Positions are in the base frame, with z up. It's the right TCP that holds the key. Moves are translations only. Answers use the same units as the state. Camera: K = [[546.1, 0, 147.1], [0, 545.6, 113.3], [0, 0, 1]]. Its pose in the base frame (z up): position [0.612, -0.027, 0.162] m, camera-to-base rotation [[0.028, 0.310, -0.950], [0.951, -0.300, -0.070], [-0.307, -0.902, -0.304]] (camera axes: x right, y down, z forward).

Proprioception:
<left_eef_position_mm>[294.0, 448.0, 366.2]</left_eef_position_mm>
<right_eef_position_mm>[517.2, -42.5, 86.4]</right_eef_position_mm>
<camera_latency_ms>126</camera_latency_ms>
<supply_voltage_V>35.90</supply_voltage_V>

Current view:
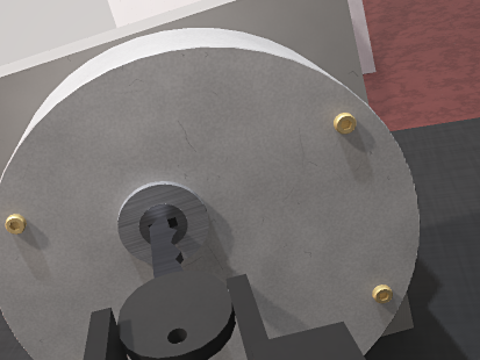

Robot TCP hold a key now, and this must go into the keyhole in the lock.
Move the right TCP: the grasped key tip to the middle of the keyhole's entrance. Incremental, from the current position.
[-0.2, -0.3, -1.4]
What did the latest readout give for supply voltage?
35.90 V
